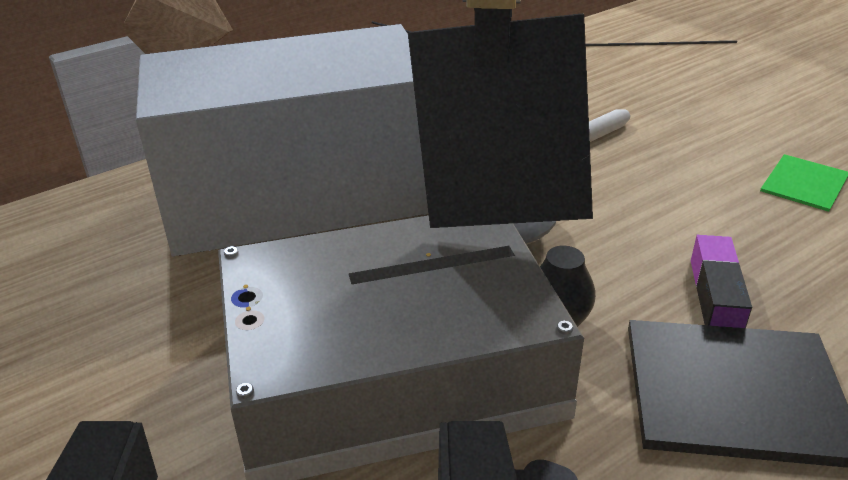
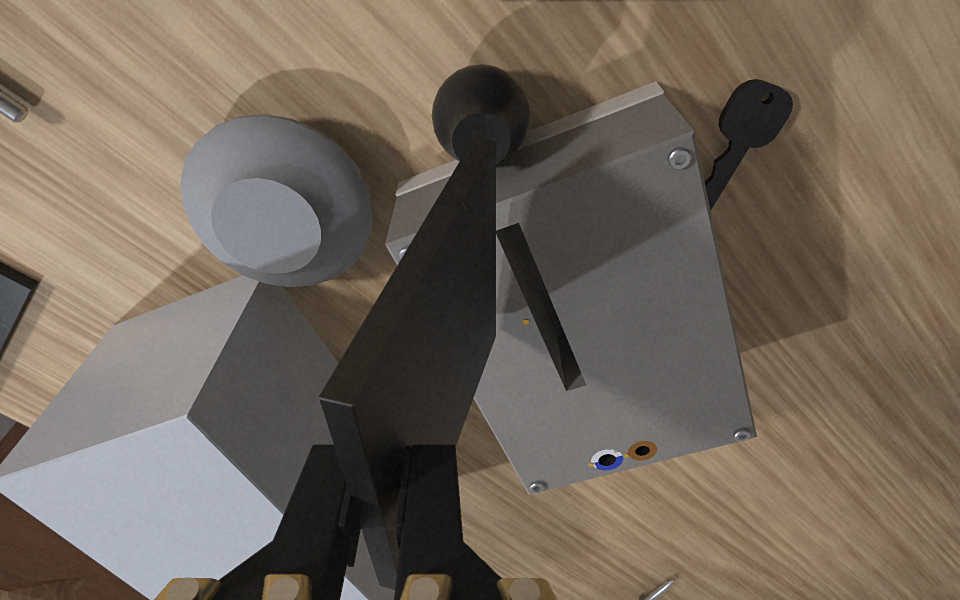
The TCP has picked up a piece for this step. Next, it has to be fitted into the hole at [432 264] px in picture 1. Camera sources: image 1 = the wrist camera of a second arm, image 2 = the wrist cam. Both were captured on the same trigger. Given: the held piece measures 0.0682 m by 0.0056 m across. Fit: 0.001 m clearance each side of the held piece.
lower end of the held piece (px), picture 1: (510, 221)
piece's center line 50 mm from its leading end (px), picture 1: (500, 104)
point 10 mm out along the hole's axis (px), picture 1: (432, 245)
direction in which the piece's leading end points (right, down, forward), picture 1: [0.11, 0.94, 0.32]
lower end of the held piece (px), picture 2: (486, 250)
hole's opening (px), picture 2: (544, 315)
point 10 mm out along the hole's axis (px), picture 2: (547, 334)
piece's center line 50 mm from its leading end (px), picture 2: (426, 385)
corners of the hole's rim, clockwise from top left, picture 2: (494, 231), (518, 222), (586, 385), (566, 391)
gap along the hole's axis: 10.7 mm
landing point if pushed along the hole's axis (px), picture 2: (486, 231)
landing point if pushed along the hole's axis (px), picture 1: (509, 241)
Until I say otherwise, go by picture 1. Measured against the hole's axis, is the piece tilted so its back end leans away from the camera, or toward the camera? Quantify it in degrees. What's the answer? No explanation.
away, 17°
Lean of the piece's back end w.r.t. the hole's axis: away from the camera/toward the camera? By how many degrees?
away, 17°
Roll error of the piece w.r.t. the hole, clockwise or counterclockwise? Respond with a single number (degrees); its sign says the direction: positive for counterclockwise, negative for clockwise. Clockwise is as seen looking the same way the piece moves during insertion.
-22
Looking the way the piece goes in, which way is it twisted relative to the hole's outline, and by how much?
Clockwise, 22°
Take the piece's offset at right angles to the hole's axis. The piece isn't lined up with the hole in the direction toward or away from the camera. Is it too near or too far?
Too far
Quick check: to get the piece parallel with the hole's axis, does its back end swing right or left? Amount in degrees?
right, 7°
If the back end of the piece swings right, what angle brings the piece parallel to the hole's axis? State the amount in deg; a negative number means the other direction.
7
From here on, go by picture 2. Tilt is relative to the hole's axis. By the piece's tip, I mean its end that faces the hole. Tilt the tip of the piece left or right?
Left
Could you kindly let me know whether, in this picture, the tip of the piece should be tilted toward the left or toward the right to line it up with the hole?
The tip should be tilted toward the left.
